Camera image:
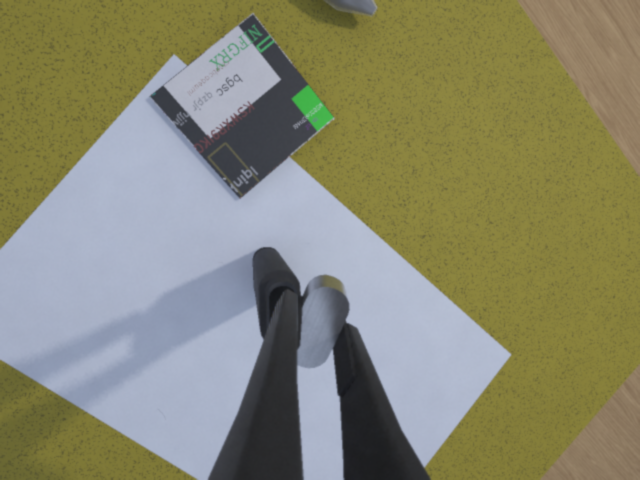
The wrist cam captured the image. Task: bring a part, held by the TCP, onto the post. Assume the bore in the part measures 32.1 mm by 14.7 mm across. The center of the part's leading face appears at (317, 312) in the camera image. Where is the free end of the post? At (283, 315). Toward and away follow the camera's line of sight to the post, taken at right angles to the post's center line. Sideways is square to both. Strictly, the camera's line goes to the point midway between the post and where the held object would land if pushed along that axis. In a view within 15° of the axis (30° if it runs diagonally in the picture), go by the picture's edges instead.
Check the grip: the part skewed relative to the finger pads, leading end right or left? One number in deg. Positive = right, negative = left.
0
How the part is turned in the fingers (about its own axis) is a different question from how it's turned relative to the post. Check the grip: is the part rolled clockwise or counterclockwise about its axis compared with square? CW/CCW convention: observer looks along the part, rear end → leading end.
Counterclockwise
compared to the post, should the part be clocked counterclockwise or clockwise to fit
counterclockwise
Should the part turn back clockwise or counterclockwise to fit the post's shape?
counterclockwise
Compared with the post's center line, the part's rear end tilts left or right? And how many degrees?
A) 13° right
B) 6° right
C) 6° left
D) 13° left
D
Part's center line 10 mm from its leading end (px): (317, 323)
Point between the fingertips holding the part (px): (317, 315)
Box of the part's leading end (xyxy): [288, 274, 345, 348]
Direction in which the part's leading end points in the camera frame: [-0.02, -0.22, 0.97]
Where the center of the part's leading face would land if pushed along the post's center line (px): (311, 304)
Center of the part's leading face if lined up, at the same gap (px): (286, 325)
